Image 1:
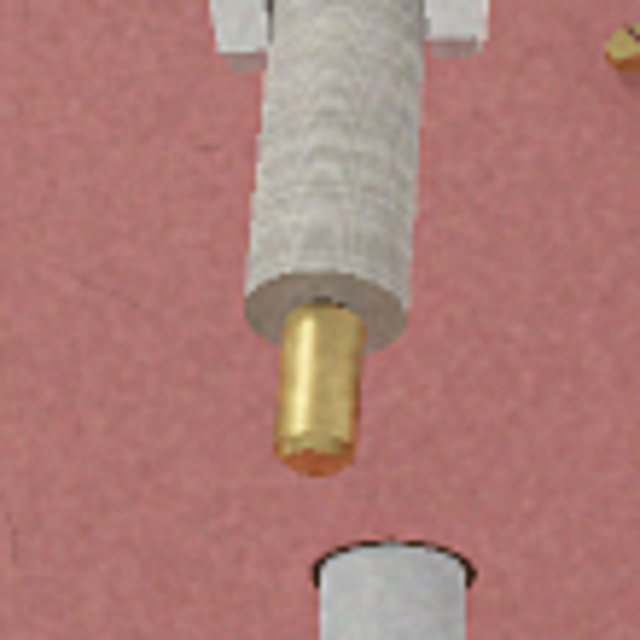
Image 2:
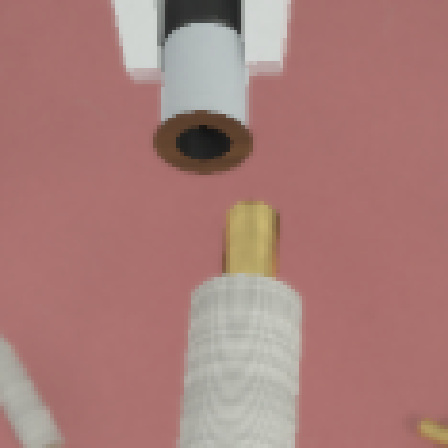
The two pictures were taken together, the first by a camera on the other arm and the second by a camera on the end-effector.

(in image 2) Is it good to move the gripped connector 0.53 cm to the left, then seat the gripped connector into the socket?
Not yet. Tilt the gripped connector's tail end 3 deg to the right, pivoting on its tip. Then make that move, and guide it straight in.
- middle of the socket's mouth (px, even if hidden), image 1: (393, 576)
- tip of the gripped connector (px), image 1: (313, 463)
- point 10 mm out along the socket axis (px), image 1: (394, 434)
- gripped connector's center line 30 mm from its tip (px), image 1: (344, 79)
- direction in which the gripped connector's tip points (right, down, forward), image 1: [-0.06, 0.93, -0.35]
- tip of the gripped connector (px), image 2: (253, 211)
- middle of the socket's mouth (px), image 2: (203, 143)
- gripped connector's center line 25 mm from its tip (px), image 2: (237, 431)
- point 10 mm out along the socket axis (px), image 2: (201, 223)
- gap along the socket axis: 0.83 cm
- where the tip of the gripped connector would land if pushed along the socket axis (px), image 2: (253, 145)
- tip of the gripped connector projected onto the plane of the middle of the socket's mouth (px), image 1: (310, 580)
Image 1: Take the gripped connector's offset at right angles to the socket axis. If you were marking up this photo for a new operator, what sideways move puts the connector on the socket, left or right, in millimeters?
Right, 5.2 mm
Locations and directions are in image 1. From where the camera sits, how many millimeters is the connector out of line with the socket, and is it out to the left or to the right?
5.2 mm, to the left
